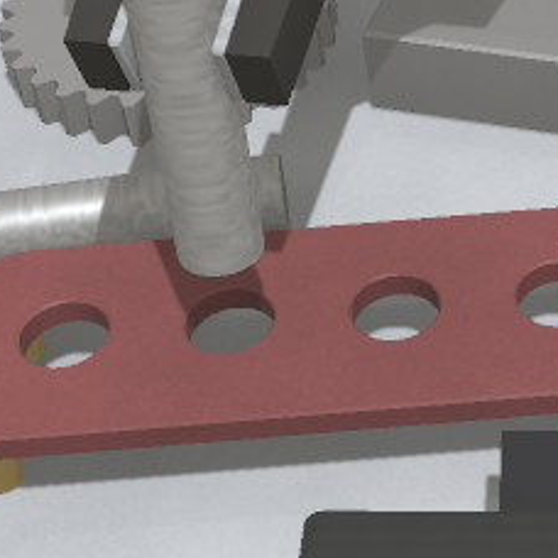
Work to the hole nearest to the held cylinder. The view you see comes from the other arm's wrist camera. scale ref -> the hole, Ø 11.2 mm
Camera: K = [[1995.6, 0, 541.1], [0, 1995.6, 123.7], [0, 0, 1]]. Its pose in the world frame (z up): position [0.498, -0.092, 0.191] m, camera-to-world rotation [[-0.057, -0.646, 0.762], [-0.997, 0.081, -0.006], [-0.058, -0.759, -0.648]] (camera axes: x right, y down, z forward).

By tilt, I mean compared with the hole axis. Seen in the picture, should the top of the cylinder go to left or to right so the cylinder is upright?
left
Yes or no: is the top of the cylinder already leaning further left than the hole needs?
no
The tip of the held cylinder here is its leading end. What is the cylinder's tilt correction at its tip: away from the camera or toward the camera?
The tip needs 4° away from the camera.
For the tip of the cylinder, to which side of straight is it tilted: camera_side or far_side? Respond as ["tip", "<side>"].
["tip", "camera_side"]
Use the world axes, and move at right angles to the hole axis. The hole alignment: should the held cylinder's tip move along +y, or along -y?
+y
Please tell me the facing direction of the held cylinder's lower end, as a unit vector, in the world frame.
[-0.08, 0.01, -1.00]
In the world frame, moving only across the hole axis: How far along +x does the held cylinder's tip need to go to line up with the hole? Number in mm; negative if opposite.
0
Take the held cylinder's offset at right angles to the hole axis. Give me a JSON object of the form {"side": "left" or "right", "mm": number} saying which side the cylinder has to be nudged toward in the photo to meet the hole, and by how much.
{"side": "left", "mm": 1}
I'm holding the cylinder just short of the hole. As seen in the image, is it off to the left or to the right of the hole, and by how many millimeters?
To the right, 1 mm
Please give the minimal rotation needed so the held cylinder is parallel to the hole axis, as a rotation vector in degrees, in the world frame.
[-1, -4, 0]
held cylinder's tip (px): (221, 248)
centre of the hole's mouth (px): (229, 319)
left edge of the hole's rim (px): (184, 329)
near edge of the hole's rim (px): (236, 350)
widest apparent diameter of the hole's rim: 90 px
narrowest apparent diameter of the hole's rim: 62 px
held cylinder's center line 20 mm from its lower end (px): (196, 113)
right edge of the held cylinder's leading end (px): (264, 239)
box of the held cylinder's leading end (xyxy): [177, 220, 264, 276]
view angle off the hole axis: 45°
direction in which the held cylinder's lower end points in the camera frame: [0.05, 0.81, 0.59]
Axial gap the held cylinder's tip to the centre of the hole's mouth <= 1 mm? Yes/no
no
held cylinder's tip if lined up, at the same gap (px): (212, 247)
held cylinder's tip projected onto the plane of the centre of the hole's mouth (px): (237, 319)
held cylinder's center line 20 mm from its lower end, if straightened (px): (192, 122)
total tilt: 4°
